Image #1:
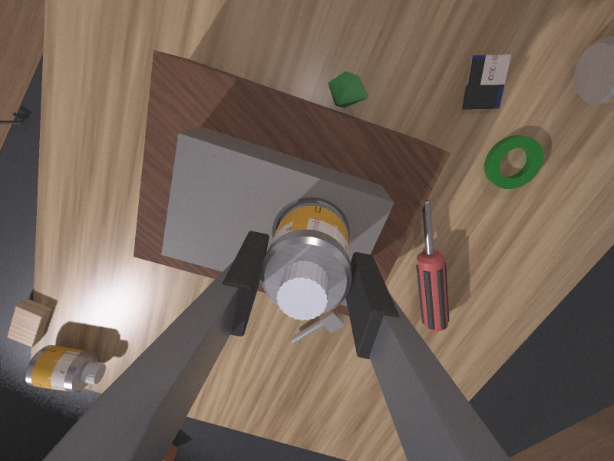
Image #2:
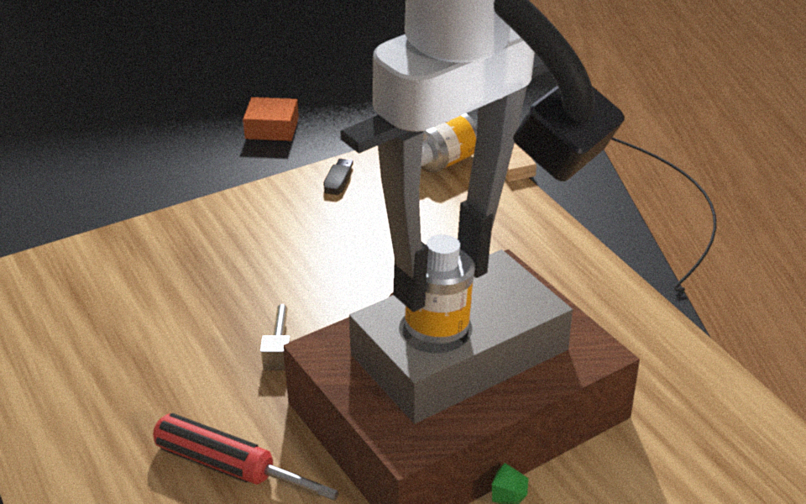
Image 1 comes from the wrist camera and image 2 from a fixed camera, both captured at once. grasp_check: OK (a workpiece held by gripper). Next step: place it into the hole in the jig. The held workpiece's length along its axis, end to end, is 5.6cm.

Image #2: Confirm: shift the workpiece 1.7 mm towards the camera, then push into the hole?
Not yet. That move goes the wrong way. Tilt the workpiece's back end 3.1° left and 2.4° towards the camera, pivoting on its leading end. Move the workpiece 1.7 mm away from the camera. Then guide it straight in.

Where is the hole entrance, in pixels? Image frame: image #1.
(310, 234)

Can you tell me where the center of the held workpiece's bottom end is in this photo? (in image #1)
(312, 234)

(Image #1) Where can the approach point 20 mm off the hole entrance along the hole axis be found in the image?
(310, 252)

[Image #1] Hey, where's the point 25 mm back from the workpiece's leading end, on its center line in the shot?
(309, 257)

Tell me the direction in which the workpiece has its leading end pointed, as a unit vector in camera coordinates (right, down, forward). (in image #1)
[0.09, -0.39, 0.92]

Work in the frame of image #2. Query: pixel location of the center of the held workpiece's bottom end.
(436, 325)

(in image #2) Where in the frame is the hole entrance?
(435, 328)

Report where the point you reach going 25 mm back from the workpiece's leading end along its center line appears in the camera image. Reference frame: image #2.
(439, 290)

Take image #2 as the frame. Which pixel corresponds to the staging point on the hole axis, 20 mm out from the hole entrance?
(435, 301)

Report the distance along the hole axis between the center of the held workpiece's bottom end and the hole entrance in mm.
3.6 mm

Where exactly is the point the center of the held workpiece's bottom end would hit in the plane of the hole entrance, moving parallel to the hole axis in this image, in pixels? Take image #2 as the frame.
(436, 330)

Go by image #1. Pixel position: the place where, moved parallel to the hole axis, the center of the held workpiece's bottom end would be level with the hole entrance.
(313, 232)
